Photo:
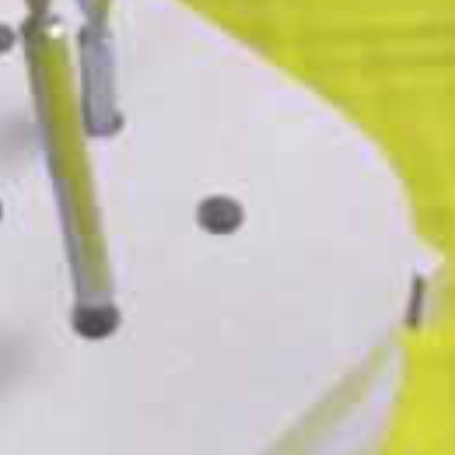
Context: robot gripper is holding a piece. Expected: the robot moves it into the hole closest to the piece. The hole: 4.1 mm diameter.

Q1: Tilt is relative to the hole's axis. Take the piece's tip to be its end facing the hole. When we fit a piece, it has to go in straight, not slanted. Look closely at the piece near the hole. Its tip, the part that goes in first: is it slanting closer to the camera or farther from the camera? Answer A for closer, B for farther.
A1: A
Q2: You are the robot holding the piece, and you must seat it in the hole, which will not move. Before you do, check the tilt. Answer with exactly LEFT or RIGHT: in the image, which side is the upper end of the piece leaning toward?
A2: LEFT
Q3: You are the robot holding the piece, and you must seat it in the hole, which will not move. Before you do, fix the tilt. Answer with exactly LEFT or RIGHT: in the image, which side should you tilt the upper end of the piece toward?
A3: RIGHT
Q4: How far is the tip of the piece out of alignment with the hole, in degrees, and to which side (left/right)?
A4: 5 degrees, right
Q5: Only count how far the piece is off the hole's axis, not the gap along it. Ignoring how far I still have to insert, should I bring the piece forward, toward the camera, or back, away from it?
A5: I should bring it back.
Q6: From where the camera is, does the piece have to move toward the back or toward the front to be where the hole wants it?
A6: back
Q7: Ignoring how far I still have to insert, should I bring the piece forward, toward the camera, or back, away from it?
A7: I should bring it back.
